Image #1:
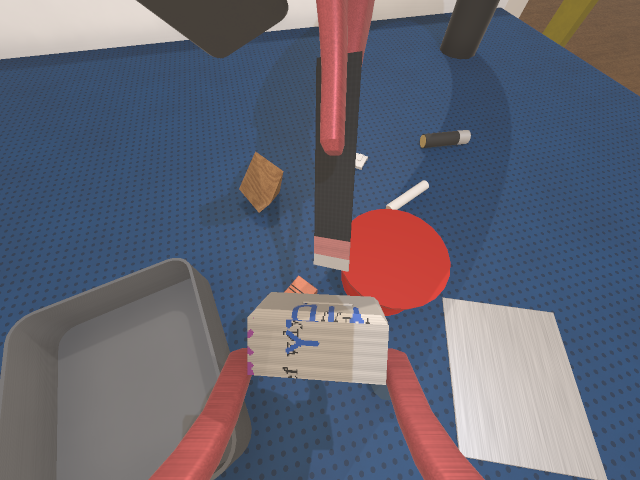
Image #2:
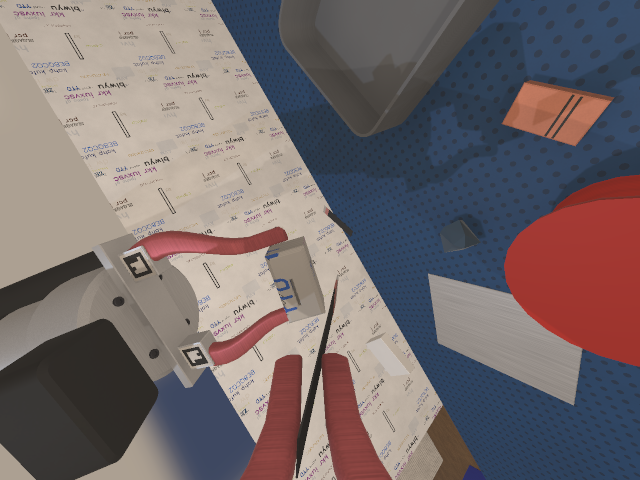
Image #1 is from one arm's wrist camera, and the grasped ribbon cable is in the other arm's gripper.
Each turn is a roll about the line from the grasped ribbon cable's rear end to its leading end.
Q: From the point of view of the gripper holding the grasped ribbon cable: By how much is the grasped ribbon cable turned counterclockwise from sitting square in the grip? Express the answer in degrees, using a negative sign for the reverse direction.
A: -4
